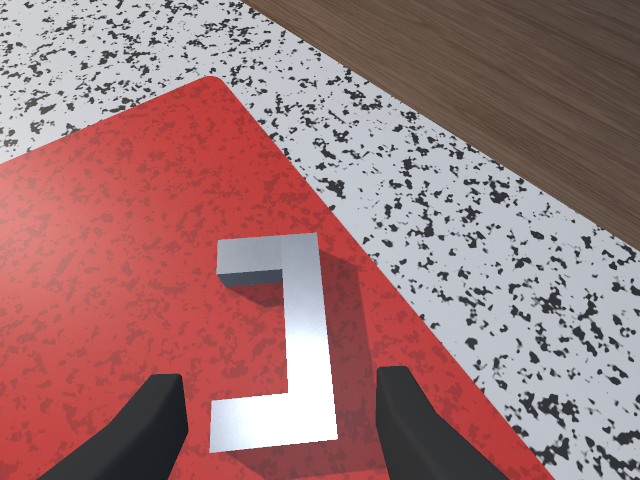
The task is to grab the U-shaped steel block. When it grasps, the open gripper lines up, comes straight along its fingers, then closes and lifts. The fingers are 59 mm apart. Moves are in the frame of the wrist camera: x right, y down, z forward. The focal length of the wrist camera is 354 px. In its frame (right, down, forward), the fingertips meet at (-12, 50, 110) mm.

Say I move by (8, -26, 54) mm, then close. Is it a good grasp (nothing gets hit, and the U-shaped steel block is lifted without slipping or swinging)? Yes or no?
Yes
